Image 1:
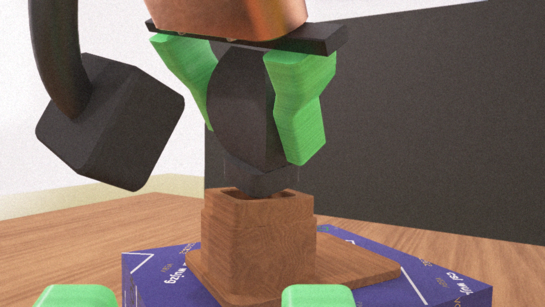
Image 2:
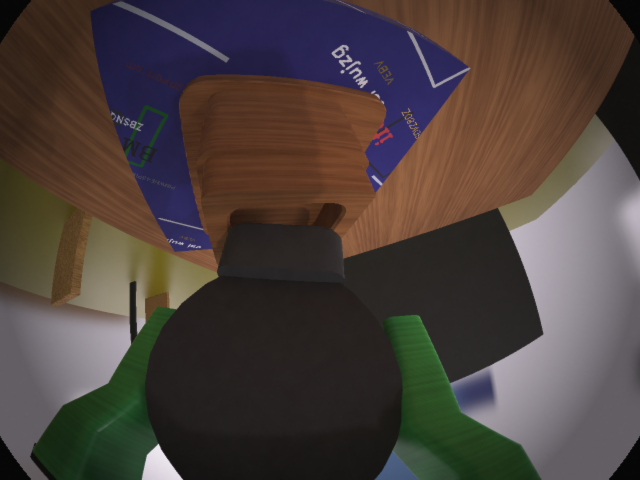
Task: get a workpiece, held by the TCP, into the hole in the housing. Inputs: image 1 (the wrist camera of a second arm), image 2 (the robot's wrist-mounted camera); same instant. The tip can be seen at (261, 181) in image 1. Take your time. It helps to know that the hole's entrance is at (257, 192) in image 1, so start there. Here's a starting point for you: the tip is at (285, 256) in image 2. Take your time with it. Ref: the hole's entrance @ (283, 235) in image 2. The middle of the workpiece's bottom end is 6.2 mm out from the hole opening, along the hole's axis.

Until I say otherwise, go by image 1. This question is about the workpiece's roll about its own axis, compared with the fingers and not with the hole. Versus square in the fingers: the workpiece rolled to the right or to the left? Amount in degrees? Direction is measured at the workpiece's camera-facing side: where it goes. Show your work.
Across its tip, its midline runs from (238, 189) to (282, 173)
Square in the fingers, that would run from (240, 190) to (280, 172)
So it's rolled about 5° to the left
Answer: left, 5°

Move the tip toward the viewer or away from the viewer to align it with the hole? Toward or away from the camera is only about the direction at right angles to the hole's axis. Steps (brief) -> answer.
Image 1: tip at (261, 181), hole at (257, 192)
Image 2: tip at (285, 256), hole at (283, 235)
Let g be the gap along the axis, d the offset away from image 1's camera, and s the offset to the right in image 1
s ≈ 2.1 mm
In image 1 it looks 6.3 mm out along the axis: 0.98 g + 0.18 d = 6.3
In image 2 it looks -0.5 mm across the axis (right is positive): 0.75 d - 0.66 s = -0.5
Solving: g = 6.2 mm, d = 1.2 mm
Answer: toward

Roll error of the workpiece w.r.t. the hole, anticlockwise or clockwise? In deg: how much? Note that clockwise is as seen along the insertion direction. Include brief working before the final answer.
Across its tip, its midline runs from (238, 189) to (282, 173)
Matched to the hole, that would run from (235, 187) to (285, 175)
So it's rolled about 11° anticlockwise
Answer: anticlockwise, 11°

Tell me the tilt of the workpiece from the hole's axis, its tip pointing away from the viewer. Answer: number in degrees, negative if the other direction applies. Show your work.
If it were straight, the workpiece would be seen about 82° from end-on
It's seen about 63° from end-on
Its rear end leans 82 - 63 = 19° toward the viewer, so its tip points away from the viewer
Answer: 19

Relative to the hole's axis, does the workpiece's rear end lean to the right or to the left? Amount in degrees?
left, 1°

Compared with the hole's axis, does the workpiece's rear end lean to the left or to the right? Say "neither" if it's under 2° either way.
neither
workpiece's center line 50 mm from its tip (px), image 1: (261, 89)
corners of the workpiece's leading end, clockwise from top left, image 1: (222, 179), (265, 164), (300, 182), (256, 200)
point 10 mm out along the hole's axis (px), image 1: (257, 174)
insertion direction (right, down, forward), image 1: [-0.02, 1.00, 0.07]
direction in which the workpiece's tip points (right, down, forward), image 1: [-0.01, 0.92, 0.39]
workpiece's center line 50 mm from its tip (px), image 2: (274, 430)
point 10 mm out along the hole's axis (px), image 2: (288, 265)
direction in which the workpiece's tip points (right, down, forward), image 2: [0.00, -0.79, 0.61]
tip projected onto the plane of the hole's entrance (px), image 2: (282, 238)
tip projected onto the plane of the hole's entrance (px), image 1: (261, 192)

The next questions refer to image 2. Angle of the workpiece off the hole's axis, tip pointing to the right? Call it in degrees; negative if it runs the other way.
13
